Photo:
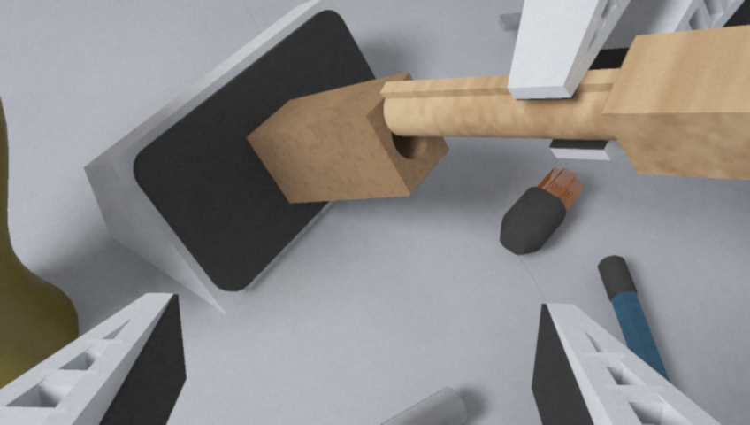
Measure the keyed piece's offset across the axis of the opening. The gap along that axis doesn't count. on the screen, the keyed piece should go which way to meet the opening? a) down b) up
a
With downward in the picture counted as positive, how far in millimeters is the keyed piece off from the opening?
-7 mm
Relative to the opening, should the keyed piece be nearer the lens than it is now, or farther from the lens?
Farther
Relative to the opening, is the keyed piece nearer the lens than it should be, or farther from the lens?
Nearer
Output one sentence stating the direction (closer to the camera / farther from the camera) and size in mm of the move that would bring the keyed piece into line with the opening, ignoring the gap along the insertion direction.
Move it 4 mm farther from the camera.
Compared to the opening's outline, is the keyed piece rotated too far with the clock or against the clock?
against
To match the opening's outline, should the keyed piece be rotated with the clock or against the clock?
with
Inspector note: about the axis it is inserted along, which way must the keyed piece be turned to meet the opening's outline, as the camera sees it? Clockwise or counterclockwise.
clockwise
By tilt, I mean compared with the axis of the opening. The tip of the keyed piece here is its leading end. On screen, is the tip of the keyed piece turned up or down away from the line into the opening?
up
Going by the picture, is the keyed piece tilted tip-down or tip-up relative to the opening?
tip-up
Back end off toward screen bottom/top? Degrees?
Toward screen bottom, 7°
